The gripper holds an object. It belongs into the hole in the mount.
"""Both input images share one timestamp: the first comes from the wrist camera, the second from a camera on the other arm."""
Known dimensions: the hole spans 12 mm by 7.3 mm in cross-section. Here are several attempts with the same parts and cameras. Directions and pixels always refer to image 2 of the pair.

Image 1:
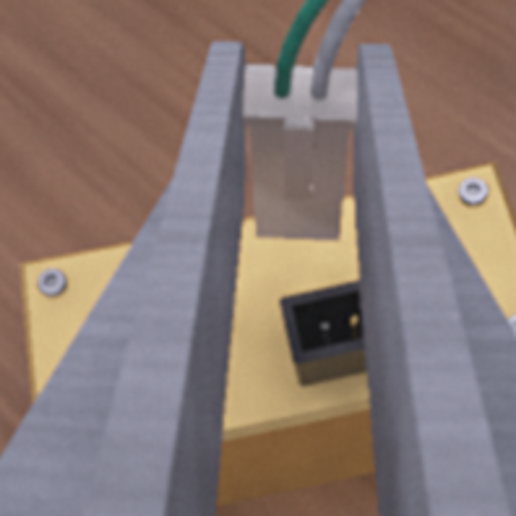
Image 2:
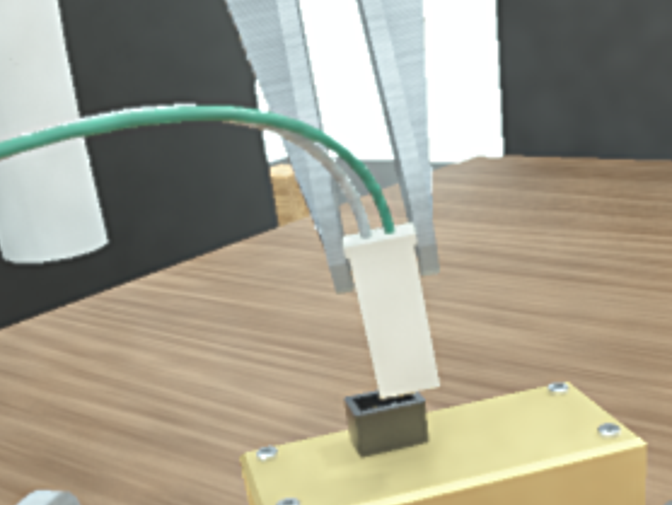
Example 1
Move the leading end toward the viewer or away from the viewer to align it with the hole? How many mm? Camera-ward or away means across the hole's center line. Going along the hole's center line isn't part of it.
Away, 11.8 mm

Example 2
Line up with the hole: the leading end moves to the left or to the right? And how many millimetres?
Left, 5.4 mm

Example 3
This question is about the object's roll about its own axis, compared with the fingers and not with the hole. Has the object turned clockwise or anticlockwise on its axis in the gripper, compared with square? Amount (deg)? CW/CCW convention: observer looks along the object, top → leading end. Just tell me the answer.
Clockwise, 2 degrees

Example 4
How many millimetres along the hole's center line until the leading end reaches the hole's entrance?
7.2 mm

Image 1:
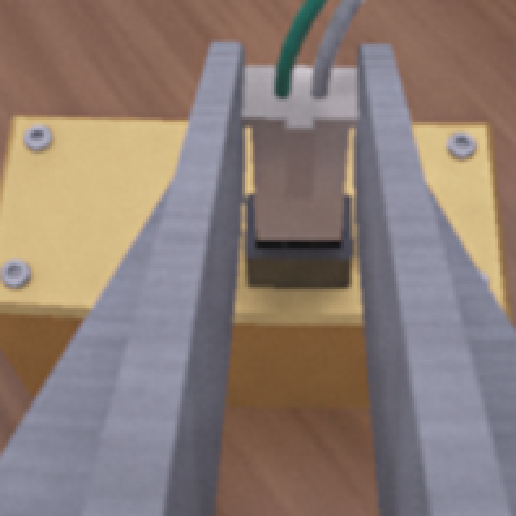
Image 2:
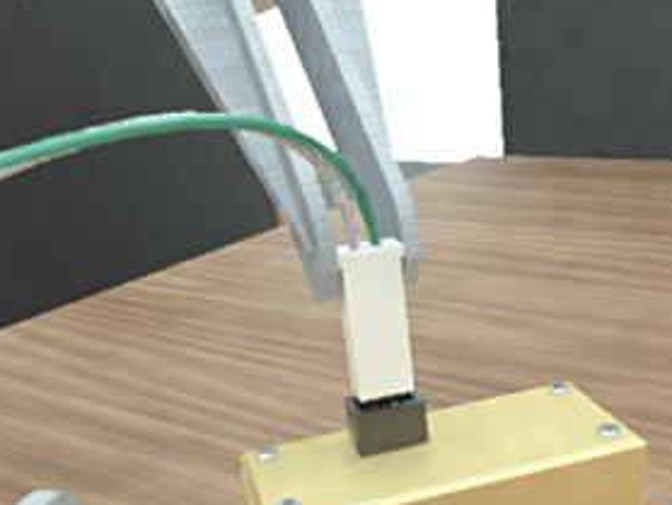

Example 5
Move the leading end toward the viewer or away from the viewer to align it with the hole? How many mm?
0.0 mm

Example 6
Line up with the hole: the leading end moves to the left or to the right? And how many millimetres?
0.0 mm

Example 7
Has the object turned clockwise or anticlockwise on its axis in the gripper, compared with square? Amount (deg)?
0 degrees

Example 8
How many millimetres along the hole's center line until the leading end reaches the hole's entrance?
1.9 mm
